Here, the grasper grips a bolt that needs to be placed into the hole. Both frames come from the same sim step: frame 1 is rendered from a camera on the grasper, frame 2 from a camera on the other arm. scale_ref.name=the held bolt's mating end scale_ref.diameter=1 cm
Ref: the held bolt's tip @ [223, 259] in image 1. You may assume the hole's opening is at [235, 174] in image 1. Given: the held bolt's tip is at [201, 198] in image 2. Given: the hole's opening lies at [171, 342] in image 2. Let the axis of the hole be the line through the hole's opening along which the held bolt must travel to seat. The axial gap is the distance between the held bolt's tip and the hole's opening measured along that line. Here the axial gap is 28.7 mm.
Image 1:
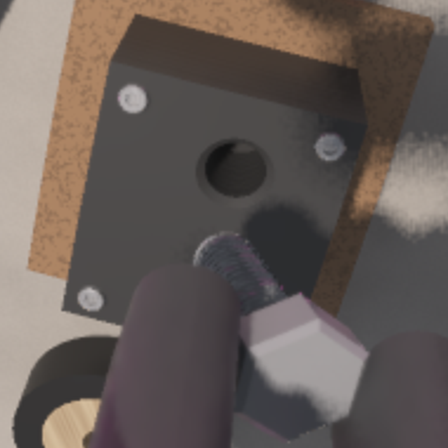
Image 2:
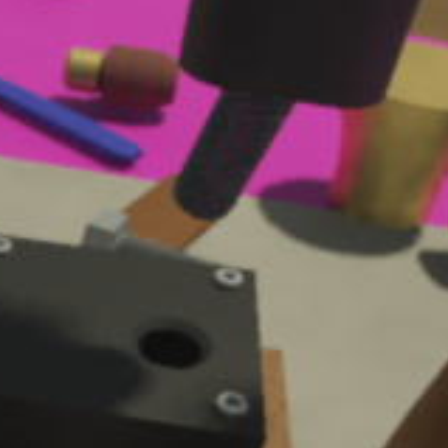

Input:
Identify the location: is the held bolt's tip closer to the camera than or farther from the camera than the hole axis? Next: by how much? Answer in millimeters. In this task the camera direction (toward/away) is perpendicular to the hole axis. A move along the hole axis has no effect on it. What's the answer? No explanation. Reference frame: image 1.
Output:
0.3 mm farther
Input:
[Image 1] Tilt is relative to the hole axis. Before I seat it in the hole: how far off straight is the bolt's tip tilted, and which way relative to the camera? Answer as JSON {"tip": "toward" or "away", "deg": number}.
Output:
{"tip": "away", "deg": 9}
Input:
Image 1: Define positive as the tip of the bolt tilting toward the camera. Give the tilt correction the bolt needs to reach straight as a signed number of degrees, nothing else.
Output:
9
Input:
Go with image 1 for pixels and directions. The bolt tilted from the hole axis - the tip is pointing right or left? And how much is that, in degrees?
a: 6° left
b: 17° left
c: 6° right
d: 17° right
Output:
b
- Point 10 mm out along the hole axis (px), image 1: [231, 200]
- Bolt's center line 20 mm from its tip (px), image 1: [261, 320]
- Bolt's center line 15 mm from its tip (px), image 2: [240, 127]
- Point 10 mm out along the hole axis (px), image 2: [181, 296]
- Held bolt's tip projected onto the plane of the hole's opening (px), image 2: [169, 341]
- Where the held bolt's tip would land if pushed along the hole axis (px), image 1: [234, 175]
